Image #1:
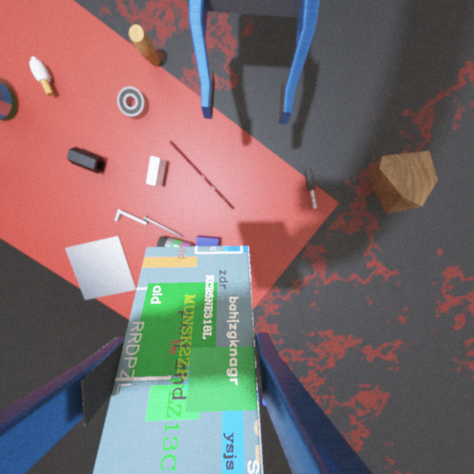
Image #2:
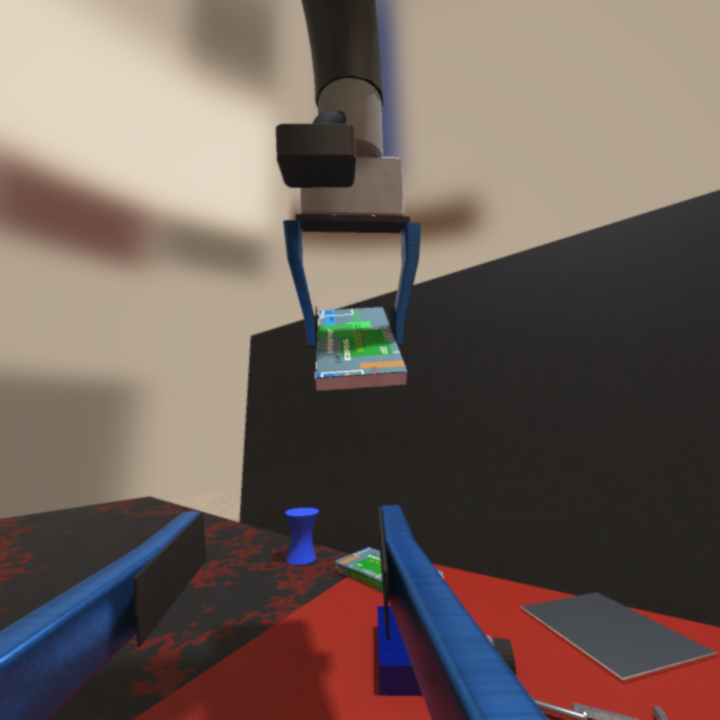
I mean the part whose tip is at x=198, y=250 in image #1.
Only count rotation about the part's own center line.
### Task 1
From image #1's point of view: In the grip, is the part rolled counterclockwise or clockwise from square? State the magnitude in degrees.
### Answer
Clockwise, 3°
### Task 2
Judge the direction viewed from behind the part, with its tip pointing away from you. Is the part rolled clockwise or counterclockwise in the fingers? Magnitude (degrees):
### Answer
Clockwise, 3°
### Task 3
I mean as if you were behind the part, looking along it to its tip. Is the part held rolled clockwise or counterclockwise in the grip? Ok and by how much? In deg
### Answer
Clockwise, 3°
